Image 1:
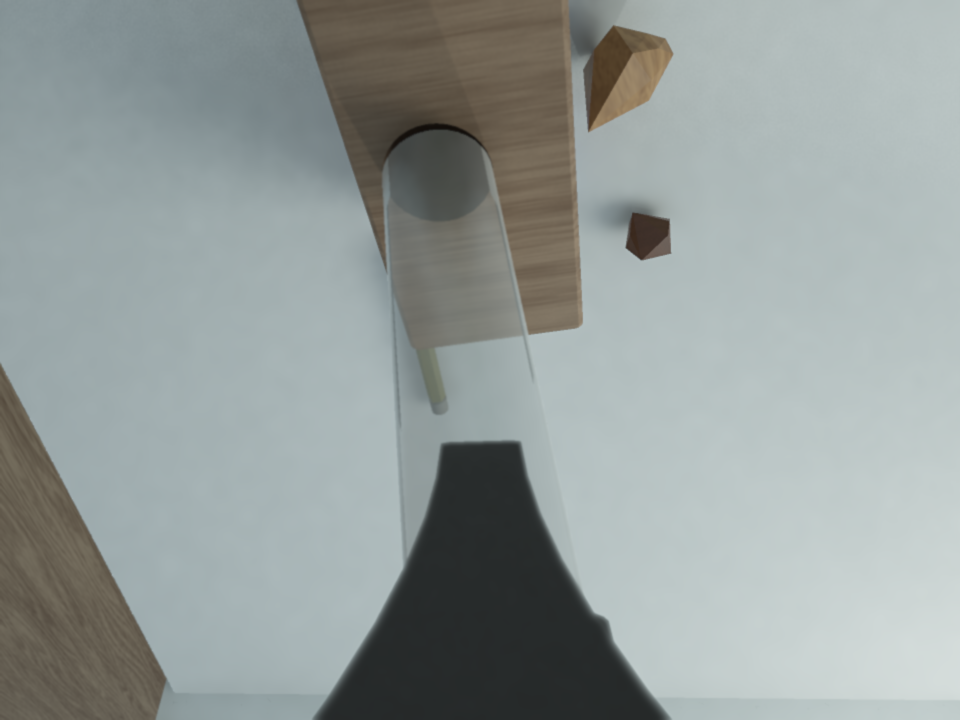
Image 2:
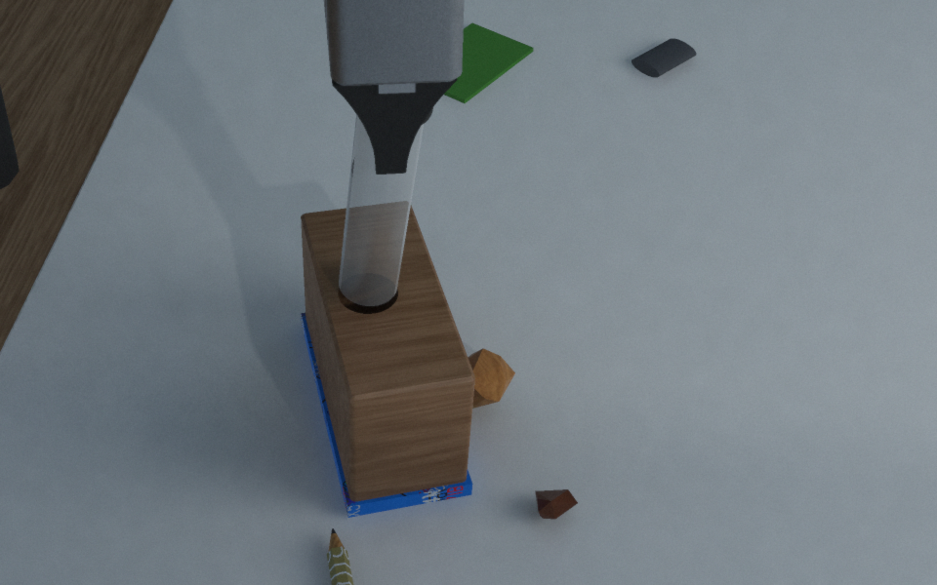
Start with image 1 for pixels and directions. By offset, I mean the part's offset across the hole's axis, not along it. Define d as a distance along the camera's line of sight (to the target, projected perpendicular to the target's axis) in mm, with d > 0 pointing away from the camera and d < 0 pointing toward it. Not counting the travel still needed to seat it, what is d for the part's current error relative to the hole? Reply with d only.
-1.8
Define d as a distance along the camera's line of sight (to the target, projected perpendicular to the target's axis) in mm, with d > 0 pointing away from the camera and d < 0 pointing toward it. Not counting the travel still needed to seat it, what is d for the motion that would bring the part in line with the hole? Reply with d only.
1.8
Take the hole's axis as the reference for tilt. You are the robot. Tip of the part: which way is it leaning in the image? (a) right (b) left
b
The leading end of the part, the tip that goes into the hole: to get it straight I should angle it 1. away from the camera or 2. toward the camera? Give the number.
1
